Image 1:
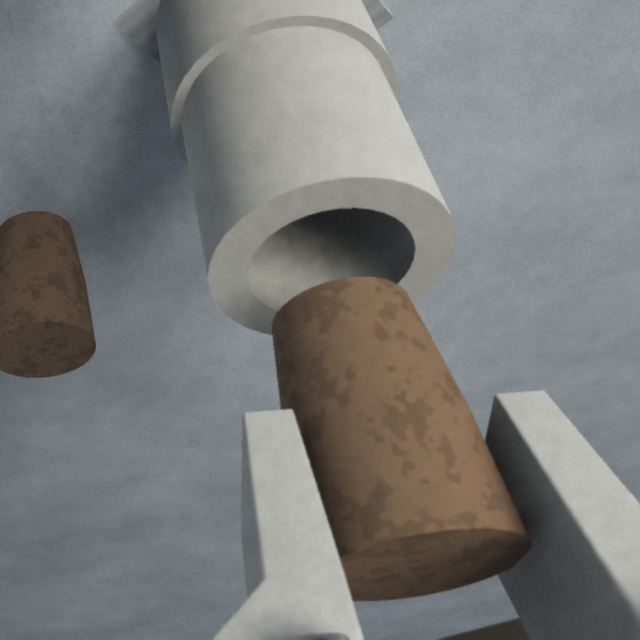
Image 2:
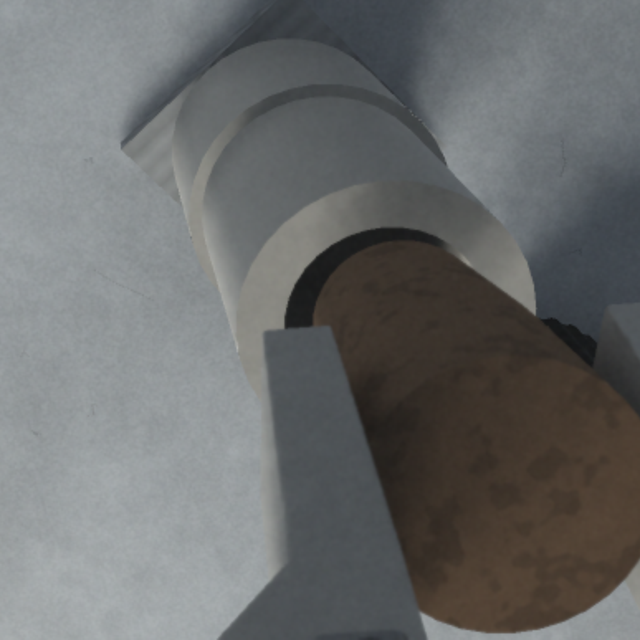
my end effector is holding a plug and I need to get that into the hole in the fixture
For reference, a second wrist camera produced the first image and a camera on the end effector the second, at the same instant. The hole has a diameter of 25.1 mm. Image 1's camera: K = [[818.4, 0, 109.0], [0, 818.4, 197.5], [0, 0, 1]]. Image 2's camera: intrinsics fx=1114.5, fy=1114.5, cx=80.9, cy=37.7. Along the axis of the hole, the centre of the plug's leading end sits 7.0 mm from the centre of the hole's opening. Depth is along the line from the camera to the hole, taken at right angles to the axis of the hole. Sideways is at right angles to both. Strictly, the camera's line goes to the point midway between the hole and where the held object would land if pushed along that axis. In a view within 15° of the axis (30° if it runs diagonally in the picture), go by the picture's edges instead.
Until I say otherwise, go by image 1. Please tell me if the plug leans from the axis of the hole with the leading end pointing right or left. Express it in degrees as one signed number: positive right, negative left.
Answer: -1
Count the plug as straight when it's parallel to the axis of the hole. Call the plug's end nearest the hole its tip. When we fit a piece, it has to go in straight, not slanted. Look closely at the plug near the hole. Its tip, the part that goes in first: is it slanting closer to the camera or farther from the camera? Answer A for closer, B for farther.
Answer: A
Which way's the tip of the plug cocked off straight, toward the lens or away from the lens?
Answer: Toward
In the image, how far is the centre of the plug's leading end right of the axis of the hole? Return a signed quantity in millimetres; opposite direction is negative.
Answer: -0.9
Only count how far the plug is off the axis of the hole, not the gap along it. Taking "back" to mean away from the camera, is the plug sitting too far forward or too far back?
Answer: too far back
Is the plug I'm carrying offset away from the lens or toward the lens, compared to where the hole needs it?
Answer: It's offset away from the lens.
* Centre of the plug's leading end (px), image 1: (339, 317)
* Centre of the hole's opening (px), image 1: (330, 265)
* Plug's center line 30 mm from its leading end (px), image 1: (404, 521)
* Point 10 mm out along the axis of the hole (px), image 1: (347, 319)
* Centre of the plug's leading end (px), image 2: (400, 323)
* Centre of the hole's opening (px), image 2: (385, 322)
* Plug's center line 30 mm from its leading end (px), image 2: (485, 462)
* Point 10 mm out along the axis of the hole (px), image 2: (409, 363)
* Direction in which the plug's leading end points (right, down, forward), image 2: [0.03, -0.16, 0.99]
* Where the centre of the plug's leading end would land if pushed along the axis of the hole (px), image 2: (383, 296)
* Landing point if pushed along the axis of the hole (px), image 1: (328, 280)
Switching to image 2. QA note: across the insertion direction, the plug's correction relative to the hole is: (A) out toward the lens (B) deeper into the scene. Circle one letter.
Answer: B
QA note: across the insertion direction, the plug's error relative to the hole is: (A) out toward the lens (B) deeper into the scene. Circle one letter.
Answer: A
